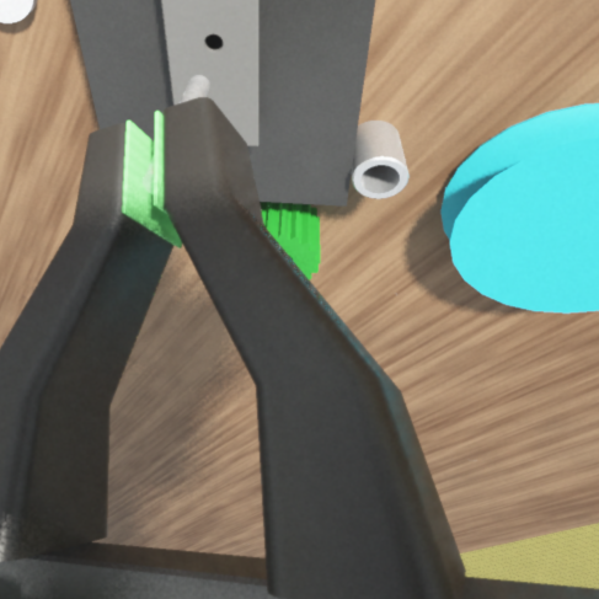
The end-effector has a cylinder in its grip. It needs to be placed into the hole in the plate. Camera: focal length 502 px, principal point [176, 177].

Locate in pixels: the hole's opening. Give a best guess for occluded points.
[213, 43]
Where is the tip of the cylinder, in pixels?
[199, 84]
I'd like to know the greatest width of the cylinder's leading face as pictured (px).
22 px
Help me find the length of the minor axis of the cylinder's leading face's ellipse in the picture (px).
18 px
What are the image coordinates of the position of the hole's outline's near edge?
[216, 34]
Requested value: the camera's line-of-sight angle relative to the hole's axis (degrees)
25 degrees
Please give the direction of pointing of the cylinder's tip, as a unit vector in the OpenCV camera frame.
[0.25, -0.63, 0.73]
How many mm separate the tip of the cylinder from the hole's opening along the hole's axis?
23 mm
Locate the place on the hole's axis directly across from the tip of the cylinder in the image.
[198, 86]
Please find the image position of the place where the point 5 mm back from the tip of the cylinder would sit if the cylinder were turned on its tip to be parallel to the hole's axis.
[195, 95]
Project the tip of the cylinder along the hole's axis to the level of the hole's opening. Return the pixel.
[214, 41]
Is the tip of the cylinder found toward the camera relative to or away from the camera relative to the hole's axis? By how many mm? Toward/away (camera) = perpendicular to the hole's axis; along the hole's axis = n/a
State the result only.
toward, 1 mm
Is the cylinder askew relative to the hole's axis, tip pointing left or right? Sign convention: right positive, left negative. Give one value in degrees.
+3
